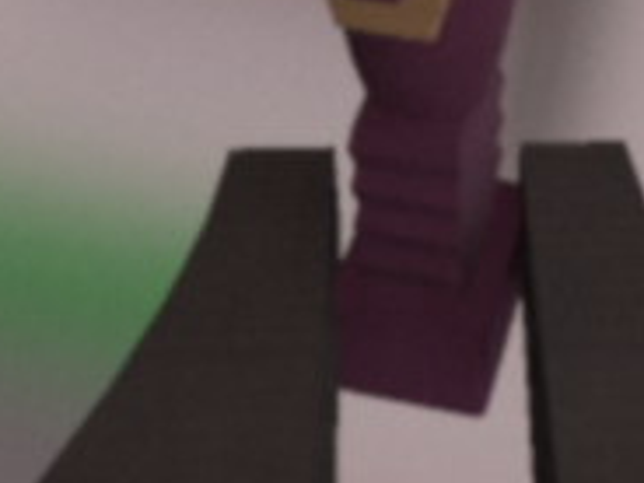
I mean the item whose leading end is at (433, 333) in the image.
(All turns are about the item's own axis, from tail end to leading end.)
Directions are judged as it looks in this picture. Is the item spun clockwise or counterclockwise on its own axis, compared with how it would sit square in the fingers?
Clockwise
